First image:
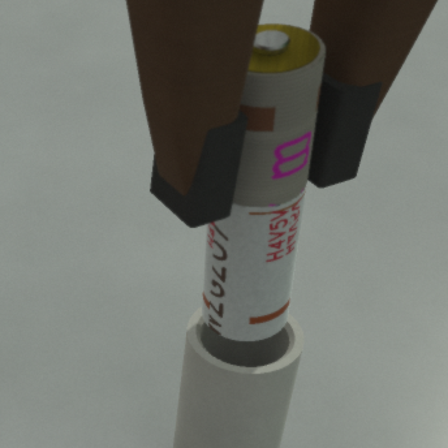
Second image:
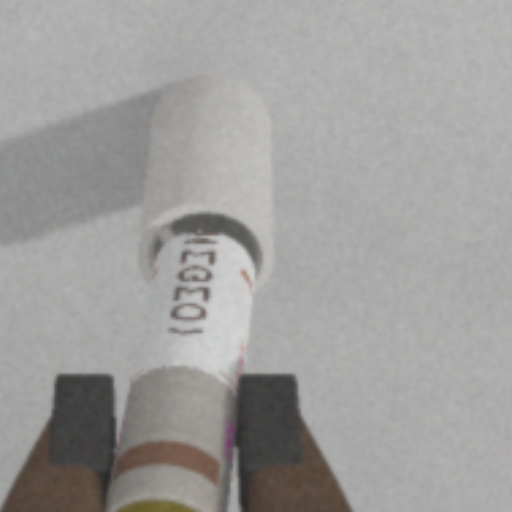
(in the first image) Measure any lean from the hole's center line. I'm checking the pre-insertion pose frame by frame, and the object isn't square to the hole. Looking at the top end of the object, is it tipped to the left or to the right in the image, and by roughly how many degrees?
To the left, about 3°
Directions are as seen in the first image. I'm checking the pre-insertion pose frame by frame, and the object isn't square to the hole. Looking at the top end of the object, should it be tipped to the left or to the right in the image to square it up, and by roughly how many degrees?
To the right, about 3°
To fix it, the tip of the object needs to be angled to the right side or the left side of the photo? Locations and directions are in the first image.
It needs to be angled to the left side.
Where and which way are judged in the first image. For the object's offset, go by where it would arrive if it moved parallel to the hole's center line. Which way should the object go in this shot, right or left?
It should go right.
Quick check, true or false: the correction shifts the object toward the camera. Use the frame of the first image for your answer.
True
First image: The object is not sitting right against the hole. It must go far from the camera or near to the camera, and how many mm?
Near to the camera, by 0.7 mm.
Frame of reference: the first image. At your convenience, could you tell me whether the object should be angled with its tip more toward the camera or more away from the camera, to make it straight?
Toward
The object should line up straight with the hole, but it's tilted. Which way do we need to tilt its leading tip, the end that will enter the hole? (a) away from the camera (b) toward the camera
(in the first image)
b
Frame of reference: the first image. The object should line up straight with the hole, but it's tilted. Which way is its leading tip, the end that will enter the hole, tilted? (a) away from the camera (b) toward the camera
a
